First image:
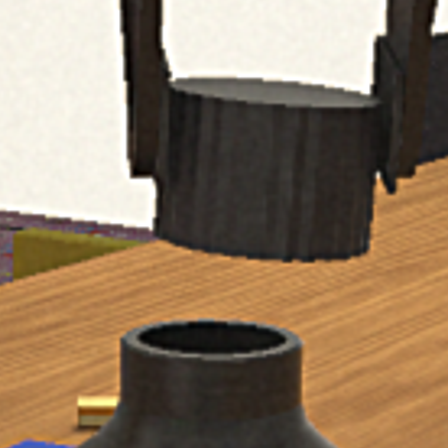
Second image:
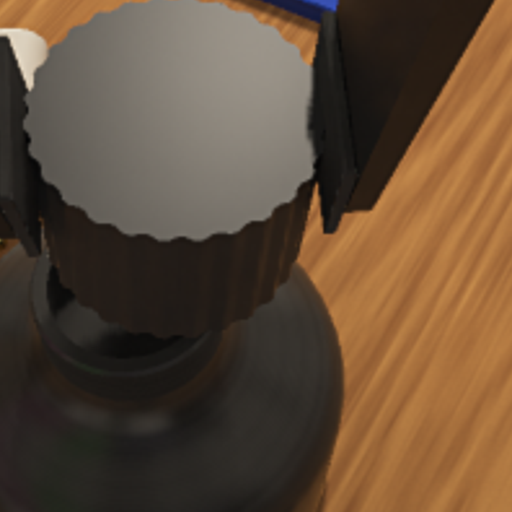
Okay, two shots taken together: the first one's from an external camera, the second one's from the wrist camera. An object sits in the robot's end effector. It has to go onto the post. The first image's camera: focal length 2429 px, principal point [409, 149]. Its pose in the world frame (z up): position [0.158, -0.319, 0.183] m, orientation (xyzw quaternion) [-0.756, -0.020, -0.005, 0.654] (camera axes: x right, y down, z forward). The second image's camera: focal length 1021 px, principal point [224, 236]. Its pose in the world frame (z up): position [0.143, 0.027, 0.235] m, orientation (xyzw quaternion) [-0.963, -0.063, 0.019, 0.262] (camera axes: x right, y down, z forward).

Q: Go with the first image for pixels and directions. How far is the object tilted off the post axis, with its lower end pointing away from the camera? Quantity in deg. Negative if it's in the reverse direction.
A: -0.5
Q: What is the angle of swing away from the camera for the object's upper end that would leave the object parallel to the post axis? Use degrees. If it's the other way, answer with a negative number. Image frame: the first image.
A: -0.5
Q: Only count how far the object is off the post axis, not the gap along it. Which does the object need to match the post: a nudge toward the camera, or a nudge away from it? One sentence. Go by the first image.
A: It needs a nudge toward the camera.
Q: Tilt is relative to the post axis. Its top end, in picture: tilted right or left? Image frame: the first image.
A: right
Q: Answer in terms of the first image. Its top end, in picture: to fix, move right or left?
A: left
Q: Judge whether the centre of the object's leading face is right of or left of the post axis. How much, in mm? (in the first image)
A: right, 8.3 mm
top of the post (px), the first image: [212, 337]
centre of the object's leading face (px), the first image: [261, 240]
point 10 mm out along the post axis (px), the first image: [213, 282]
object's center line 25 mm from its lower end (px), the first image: [273, 101]
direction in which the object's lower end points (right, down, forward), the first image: [-0.09, 0.99, 0.13]
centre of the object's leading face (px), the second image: [174, 220]
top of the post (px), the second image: [127, 283]
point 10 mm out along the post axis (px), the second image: [122, 253]
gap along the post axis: 17.4 mm
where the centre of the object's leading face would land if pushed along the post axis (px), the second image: [179, 276]
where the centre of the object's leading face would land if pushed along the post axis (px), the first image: [258, 336]
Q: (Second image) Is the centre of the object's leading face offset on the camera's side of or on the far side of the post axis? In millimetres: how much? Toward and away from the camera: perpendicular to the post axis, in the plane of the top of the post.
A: 0.0 mm
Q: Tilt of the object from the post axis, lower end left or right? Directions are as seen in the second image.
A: left
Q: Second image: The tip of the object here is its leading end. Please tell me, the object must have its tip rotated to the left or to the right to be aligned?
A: To the right.
